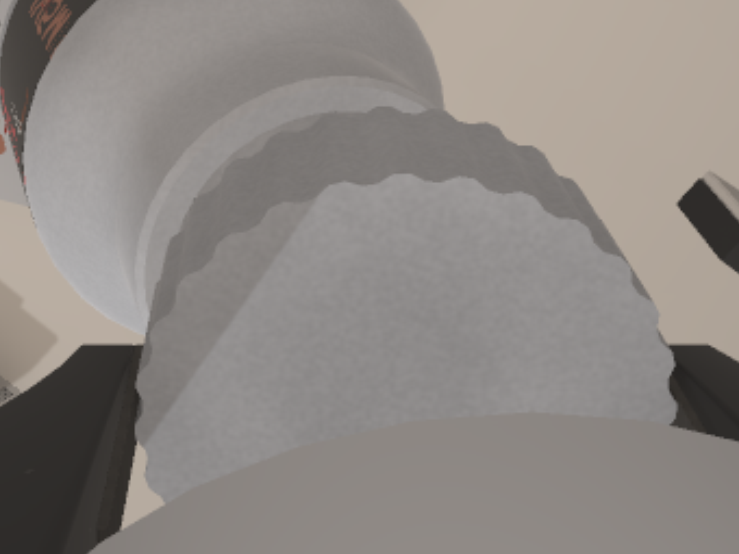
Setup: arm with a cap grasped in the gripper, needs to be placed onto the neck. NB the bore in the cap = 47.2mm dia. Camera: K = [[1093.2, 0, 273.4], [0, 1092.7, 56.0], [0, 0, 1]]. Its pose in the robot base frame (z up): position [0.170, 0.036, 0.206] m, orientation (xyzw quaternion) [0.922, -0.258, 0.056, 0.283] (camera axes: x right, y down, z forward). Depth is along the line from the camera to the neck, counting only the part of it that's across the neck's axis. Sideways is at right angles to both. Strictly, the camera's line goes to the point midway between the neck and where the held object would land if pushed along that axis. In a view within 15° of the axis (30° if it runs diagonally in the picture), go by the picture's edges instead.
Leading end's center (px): (387, 325)
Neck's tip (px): (320, 253)
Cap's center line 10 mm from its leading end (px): (397, 379)
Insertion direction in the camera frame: [-0.33, -0.33, 0.88]
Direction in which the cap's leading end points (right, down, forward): [0.00, -0.31, 0.95]
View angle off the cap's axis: 32°
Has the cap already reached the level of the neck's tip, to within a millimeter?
No
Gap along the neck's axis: 18.6 mm
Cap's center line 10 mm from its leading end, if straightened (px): (428, 380)
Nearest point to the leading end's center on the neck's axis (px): (382, 337)
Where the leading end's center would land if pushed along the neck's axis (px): (324, 242)
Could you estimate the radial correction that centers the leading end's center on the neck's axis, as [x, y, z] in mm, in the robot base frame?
[-1.1, -0.9, 0.3]
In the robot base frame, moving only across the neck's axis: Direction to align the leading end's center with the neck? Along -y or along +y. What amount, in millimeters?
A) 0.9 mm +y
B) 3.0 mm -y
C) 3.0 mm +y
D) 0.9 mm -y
D
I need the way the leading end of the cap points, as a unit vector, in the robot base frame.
[0.11, -0.31, -0.94]
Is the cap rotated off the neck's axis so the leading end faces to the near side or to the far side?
Far side
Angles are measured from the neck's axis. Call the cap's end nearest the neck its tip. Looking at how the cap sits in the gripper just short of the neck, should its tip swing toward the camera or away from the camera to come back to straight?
Its tip should swing 13° toward the camera.
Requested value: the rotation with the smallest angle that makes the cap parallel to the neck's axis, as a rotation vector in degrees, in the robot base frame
[12, 15, -3]
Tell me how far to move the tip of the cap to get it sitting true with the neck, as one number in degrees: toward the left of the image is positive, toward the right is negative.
14°
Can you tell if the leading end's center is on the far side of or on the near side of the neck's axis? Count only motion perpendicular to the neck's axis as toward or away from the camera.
Near side
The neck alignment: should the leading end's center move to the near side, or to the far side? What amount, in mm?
0.9 mm to the far side
